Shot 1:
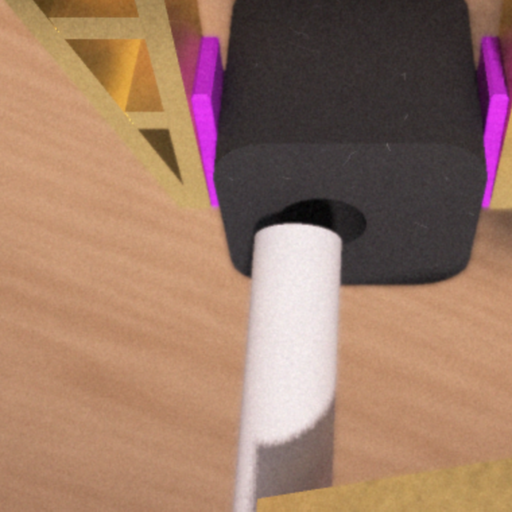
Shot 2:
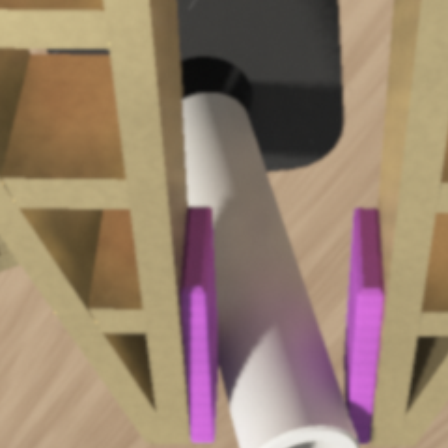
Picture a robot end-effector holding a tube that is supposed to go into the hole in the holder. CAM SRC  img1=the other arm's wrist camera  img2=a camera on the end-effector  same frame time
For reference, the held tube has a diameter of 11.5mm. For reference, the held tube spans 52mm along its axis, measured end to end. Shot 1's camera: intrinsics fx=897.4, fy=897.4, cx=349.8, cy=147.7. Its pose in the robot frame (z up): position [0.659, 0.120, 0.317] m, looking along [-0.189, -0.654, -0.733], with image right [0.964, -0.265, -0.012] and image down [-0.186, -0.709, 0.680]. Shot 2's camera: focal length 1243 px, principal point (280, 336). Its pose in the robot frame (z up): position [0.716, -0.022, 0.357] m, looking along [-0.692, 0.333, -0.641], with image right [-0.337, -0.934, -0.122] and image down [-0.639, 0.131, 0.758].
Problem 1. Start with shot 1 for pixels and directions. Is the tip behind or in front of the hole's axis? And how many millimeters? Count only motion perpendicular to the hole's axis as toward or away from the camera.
0 mm

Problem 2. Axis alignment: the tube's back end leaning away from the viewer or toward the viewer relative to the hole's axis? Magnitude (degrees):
10° away

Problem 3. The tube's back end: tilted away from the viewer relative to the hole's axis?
Yes

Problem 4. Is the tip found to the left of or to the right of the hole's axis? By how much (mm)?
3 mm left

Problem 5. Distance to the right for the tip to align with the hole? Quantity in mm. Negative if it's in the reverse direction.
+3
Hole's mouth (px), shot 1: (321, 224)
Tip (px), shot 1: (298, 240)
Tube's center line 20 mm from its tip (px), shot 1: (289, 393)
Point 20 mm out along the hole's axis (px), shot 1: (317, 364)
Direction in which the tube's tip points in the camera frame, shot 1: [0.03, -0.89, 0.45]
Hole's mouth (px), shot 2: (203, 96)
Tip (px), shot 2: (204, 130)
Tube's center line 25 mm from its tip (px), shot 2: (246, 270)
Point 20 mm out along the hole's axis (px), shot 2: (206, 204)
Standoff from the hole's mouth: 3 mm
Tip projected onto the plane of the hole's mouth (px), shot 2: (203, 115)
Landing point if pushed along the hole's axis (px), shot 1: (298, 222)

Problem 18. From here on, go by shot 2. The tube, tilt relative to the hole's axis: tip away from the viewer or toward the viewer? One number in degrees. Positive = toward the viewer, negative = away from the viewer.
+1
